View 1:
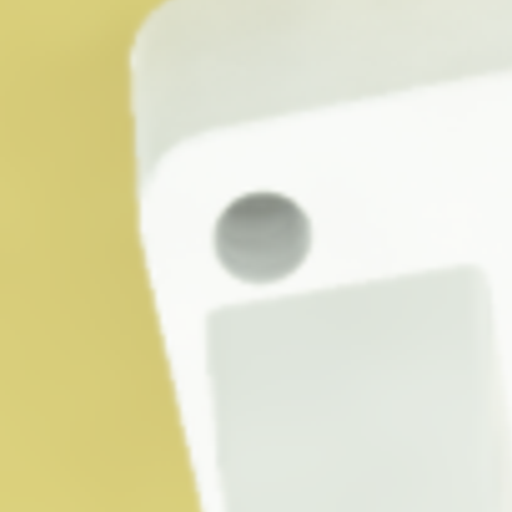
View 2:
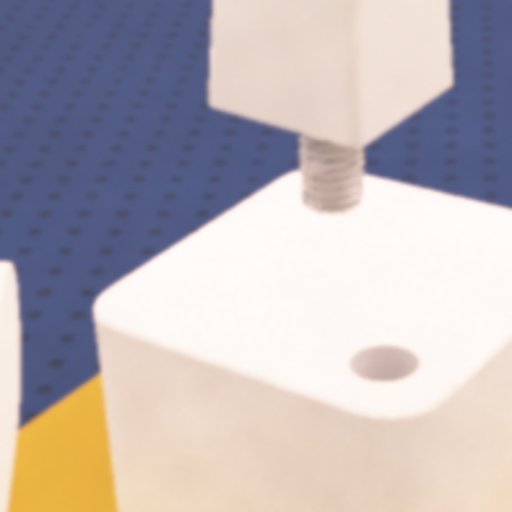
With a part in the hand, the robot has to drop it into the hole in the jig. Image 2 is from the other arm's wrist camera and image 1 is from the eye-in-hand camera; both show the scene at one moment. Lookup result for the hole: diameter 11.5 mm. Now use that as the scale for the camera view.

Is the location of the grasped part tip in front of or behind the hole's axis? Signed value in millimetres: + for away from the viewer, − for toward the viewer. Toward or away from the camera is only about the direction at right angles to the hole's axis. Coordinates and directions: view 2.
4.2
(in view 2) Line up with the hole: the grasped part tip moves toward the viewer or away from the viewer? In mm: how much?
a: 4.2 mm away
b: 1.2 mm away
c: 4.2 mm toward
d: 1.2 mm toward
c
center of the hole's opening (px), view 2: [384, 363]
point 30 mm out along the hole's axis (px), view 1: [281, 362]
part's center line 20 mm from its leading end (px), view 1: [365, 421]
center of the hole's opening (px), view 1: [262, 238]
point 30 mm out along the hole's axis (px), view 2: [378, 192]
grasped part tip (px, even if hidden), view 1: [357, 328]
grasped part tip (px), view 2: [331, 201]
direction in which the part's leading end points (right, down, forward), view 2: [0.04, 0.89, 0.45]
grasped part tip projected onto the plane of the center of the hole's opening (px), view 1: [334, 220]
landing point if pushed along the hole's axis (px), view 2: [339, 350]
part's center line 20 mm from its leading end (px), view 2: [331, 82]
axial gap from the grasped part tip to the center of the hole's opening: 26.8 mm
